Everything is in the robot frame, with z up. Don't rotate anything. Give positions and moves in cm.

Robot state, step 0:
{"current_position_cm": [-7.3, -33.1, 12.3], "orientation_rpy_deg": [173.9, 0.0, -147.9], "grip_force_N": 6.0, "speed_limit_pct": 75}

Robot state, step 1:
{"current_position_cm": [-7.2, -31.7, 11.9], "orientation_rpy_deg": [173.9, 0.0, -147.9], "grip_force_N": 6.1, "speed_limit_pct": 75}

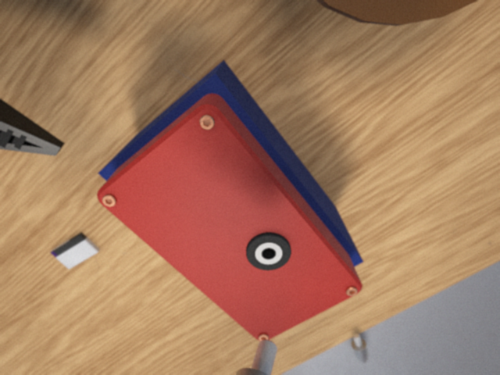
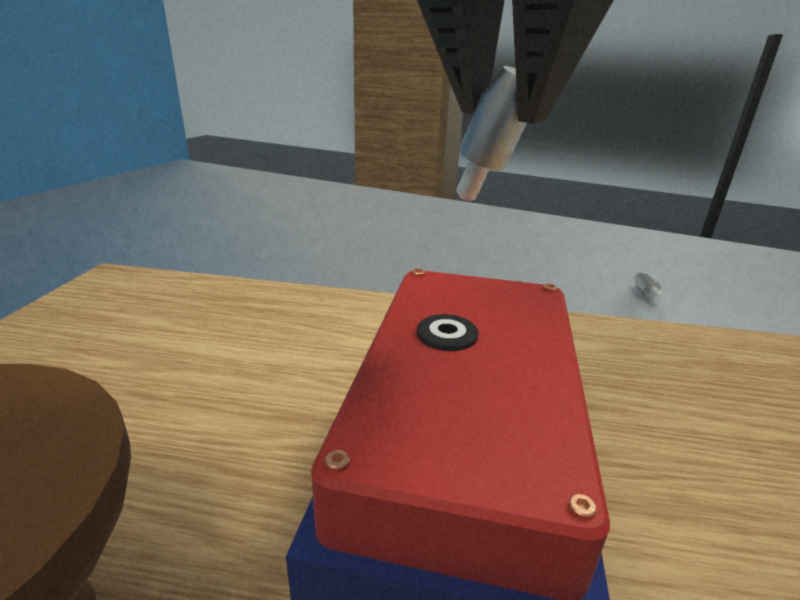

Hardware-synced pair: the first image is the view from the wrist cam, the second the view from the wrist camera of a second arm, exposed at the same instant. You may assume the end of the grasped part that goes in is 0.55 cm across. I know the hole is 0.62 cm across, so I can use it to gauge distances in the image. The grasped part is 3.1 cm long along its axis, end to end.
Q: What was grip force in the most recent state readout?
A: 6.1 N
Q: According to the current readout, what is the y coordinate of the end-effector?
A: -31.7
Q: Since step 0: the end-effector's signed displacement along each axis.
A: [0.1, 1.4, -0.4]
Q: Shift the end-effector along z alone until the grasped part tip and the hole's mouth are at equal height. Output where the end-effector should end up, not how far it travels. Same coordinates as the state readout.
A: [-7.2, -31.7, 7.7]
